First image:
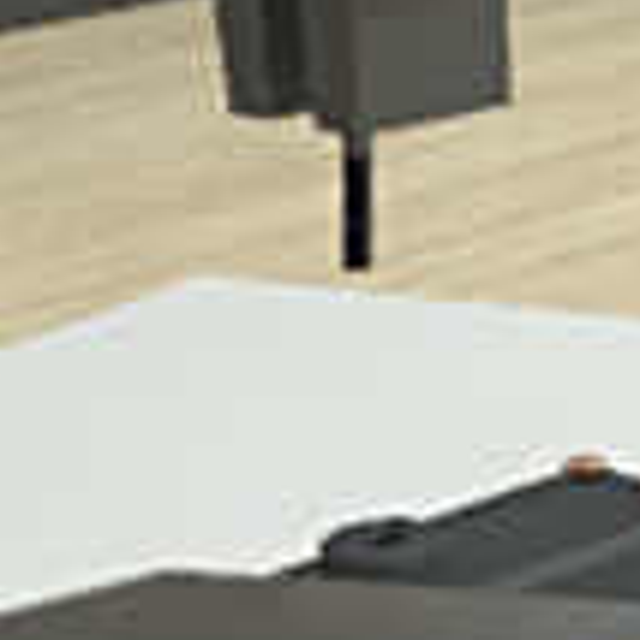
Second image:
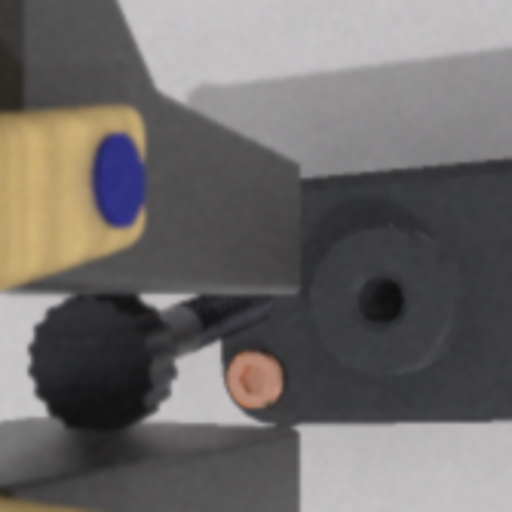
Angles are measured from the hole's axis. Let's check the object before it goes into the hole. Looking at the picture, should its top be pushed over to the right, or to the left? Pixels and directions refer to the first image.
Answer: Left
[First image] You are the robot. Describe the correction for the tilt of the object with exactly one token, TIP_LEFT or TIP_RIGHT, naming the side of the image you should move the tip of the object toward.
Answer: TIP_RIGHT
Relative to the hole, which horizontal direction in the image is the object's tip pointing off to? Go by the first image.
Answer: Left
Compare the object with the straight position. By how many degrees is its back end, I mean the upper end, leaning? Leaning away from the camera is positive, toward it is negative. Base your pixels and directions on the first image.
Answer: -8°
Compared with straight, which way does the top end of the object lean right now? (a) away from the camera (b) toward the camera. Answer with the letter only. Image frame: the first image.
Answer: b
